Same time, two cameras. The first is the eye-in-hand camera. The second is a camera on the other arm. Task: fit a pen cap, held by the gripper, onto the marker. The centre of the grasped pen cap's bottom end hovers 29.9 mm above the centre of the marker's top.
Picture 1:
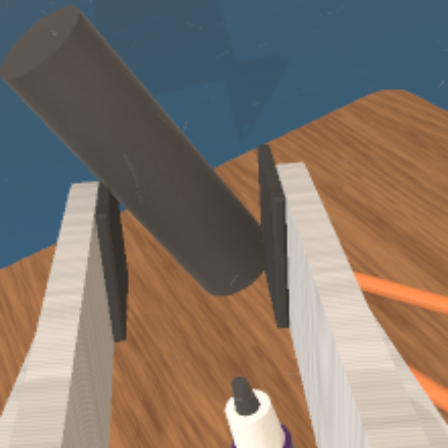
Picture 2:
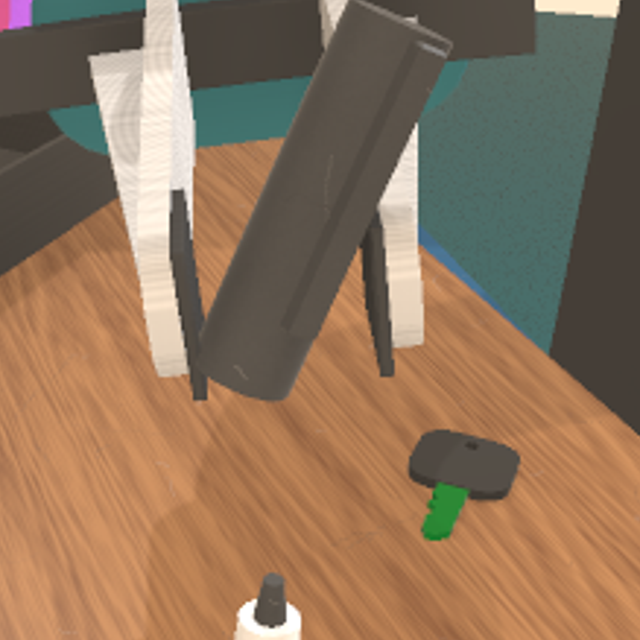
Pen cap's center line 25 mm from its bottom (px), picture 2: (315, 206)

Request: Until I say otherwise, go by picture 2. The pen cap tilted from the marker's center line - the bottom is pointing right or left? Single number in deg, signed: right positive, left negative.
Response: -17

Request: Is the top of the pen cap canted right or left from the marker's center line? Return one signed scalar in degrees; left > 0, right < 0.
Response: -17
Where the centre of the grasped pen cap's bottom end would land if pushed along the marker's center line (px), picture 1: (278, 388)
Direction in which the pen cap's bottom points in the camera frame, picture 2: [-0.42, 0.85, 0.33]
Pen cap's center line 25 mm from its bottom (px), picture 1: (149, 166)

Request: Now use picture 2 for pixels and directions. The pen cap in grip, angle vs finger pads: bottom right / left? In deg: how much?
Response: 30 deg left
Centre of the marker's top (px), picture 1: (238, 381)
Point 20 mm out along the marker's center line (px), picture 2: (287, 458)
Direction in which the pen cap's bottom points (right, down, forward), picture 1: [0.59, 0.61, 0.53]

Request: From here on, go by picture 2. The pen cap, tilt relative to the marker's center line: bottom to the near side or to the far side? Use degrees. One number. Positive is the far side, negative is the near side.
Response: -8

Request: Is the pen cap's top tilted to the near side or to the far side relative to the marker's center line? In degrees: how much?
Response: 8 deg to the far side

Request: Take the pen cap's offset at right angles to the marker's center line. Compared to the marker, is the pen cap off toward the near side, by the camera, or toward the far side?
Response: Toward the far side, 3.4 mm.

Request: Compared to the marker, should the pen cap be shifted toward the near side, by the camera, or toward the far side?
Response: Toward the near side, 3.4 mm.
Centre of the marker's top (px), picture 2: (273, 579)
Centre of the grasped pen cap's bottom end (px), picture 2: (239, 375)
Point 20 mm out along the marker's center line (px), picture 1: (210, 302)
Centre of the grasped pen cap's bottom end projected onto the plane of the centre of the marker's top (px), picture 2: (222, 560)
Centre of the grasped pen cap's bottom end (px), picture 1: (236, 262)
